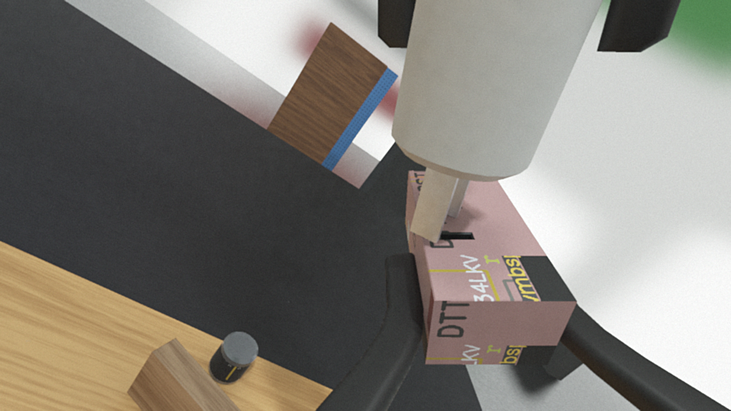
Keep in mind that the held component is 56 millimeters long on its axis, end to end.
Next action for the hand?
Tilt the held component's back end 9° left and 3° to the near side, pivoting on its leading end. Twist it 32° counterclockwise, as seen from its back end. Move the held component 3.6 mm right and 4.4 mm to the far side. Then slide it straight in.

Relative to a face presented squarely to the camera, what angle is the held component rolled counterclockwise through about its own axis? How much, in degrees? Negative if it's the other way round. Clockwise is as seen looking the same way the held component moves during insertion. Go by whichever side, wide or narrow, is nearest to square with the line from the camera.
-14

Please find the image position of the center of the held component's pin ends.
[434, 224]

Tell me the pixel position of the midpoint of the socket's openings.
[451, 219]

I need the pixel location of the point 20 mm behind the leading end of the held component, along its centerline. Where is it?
[459, 143]

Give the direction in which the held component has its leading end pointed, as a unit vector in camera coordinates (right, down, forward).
[-0.14, 0.84, 0.53]

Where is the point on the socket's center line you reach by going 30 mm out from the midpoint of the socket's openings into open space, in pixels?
[470, 93]

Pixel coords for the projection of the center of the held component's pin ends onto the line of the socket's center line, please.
[451, 216]

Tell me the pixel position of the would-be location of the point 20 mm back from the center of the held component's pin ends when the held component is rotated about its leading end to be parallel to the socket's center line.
[444, 143]

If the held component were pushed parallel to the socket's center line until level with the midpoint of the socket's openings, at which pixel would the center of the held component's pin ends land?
[434, 228]

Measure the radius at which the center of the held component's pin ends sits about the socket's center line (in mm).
5.7 mm
